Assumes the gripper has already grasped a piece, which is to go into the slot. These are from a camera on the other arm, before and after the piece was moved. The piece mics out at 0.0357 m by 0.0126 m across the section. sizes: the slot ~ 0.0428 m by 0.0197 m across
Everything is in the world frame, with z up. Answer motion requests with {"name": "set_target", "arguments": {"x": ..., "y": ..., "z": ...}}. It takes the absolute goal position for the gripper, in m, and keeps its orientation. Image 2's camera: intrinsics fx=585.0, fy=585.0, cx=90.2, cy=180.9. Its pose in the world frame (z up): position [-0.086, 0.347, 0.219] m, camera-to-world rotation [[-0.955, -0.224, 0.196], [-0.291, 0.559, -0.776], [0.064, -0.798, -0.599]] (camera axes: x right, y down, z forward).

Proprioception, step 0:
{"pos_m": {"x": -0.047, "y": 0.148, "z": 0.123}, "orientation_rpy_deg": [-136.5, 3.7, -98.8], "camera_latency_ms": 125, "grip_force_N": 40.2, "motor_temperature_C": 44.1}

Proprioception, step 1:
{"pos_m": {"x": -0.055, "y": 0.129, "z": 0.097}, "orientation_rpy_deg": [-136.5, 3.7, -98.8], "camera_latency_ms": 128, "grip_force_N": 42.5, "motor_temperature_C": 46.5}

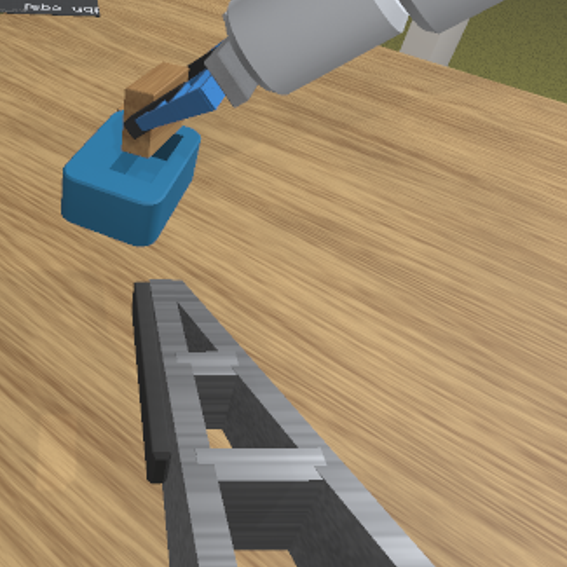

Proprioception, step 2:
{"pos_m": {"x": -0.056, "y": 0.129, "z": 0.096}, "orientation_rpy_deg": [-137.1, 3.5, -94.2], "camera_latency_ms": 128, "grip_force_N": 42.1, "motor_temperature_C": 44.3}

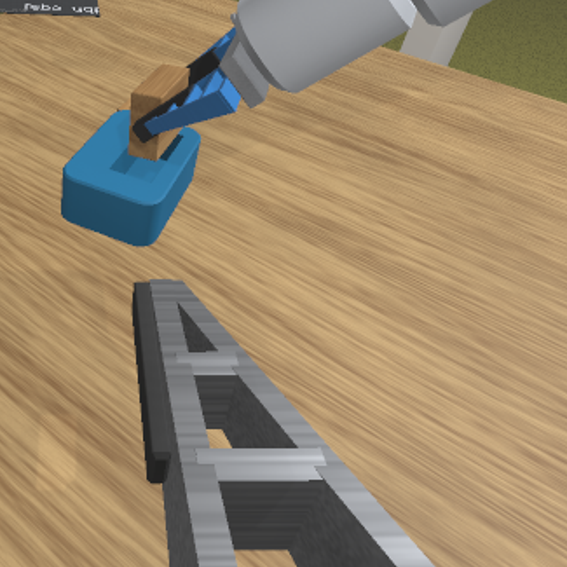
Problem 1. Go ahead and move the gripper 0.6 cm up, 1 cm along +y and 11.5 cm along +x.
{"name": "set_target", "arguments": {"x": 0.059, "y": 0.139, "z": 0.102}}
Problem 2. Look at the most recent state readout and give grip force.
42.1 N
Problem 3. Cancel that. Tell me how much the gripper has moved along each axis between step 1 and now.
{"x": -0.001, "y": 0.000, "z": -0.001}
